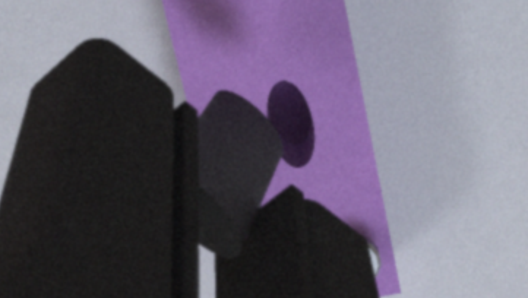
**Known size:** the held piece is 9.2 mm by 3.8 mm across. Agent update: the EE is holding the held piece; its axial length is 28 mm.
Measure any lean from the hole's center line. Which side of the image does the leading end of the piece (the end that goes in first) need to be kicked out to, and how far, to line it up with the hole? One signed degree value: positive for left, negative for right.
8.3°
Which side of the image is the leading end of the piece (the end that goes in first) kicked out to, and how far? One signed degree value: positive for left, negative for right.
-8.3°
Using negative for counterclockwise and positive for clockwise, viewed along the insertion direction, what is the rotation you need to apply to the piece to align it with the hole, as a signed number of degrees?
+33.4°
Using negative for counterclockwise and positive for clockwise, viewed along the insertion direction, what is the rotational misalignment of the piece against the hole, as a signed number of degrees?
-33.4°
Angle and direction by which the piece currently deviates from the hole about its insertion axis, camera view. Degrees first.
33.4° counterclockwise
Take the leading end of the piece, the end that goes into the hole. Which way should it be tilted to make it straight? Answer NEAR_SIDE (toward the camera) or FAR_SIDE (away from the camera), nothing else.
NEAR_SIDE
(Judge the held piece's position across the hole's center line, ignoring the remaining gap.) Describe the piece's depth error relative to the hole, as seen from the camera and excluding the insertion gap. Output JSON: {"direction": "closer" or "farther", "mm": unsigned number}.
{"direction": "closer", "mm": 3.1}
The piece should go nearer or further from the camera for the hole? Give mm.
Further, 3.1 mm.
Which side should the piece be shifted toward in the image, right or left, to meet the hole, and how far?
Right, 4.4 mm
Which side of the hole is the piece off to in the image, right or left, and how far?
Left, 4.4 mm
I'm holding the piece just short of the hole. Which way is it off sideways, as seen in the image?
Left.
